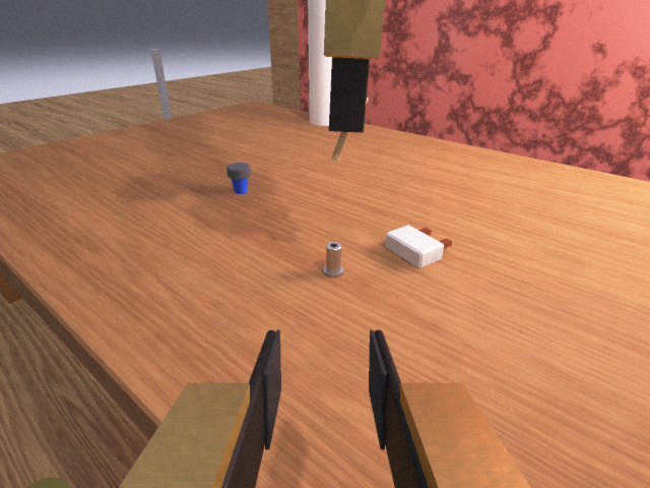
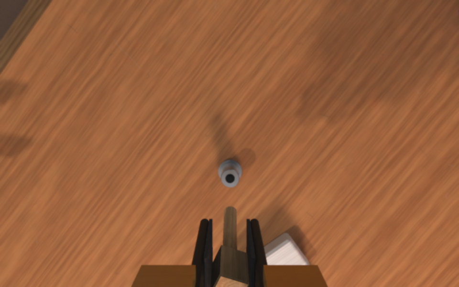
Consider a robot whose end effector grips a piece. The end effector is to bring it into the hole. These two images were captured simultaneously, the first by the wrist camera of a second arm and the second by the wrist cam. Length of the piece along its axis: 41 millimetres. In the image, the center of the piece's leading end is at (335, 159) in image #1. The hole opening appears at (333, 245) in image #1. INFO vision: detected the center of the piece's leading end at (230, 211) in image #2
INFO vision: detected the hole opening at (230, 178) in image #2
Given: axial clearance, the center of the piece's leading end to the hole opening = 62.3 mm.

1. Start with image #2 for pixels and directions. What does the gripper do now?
Swing the piece's rear end 19° toward the top of the picture, pivoting on its leading end. Then guide it straight in.
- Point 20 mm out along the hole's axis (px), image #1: (334, 219)
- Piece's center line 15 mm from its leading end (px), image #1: (343, 137)
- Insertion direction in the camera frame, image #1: [0.00, 0.87, 0.50]
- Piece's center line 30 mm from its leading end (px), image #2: (229, 264)
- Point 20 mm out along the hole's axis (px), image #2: (230, 186)
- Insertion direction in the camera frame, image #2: [0.00, -0.12, 0.99]
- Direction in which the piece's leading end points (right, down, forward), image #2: [0.01, -0.43, 0.90]
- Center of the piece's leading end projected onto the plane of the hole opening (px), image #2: (230, 178)
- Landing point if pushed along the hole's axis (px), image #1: (333, 245)
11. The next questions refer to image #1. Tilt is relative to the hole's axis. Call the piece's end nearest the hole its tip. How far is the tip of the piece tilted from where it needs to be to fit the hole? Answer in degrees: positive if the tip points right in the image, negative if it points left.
-19°
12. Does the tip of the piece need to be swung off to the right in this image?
Yes.
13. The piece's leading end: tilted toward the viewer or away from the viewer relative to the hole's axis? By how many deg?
Away, 1°
